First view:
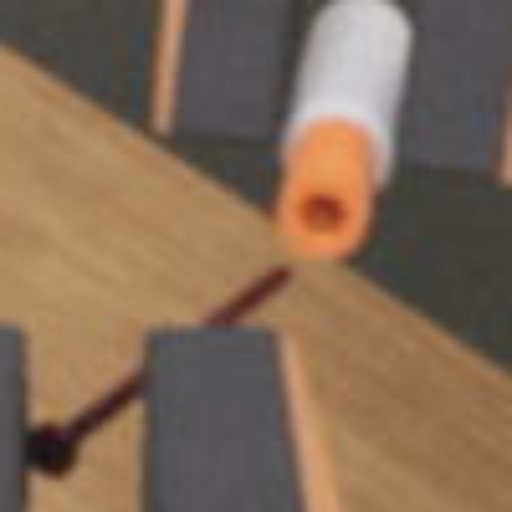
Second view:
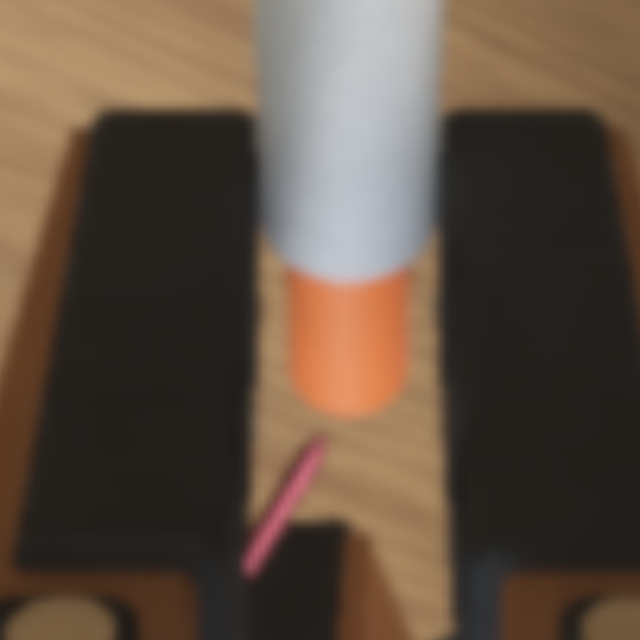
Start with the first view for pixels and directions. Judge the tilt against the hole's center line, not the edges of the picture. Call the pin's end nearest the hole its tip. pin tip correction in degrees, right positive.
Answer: -20

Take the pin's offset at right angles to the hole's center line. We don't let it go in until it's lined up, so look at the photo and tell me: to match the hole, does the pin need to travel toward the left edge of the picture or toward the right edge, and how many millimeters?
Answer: Toward the right edge, 1 mm

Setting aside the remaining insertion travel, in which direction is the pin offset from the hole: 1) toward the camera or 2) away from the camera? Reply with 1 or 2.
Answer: 2

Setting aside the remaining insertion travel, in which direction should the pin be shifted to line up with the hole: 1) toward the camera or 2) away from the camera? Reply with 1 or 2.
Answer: 1
